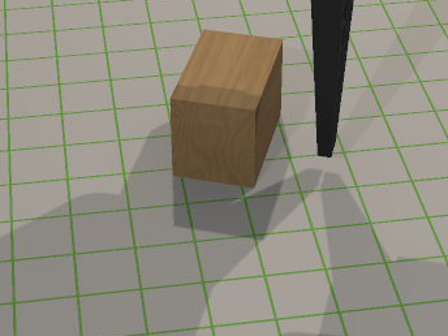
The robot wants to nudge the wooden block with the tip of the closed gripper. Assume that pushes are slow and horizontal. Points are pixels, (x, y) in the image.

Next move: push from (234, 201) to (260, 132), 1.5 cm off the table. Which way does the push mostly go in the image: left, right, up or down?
up

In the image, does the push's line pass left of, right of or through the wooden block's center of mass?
Right of it

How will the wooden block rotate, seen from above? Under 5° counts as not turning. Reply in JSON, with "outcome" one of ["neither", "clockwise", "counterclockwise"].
{"outcome": "counterclockwise"}
